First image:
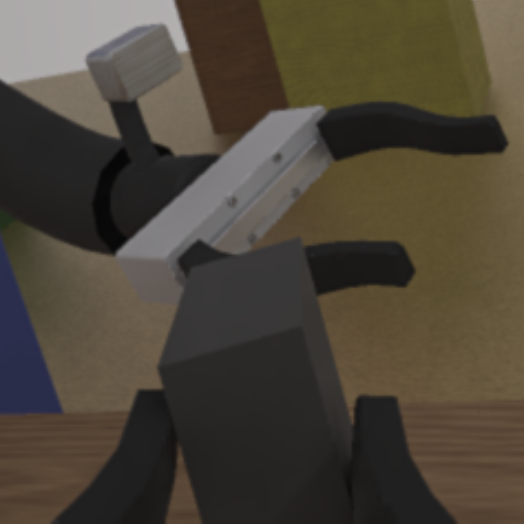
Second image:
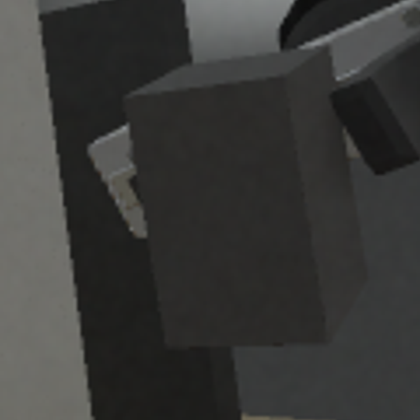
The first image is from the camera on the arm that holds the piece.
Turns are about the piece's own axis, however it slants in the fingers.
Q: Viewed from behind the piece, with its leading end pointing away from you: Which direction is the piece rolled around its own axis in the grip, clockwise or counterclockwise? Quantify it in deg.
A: Counterclockwise, 19°

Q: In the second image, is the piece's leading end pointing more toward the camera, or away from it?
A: Toward

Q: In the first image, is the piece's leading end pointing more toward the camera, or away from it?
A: Away
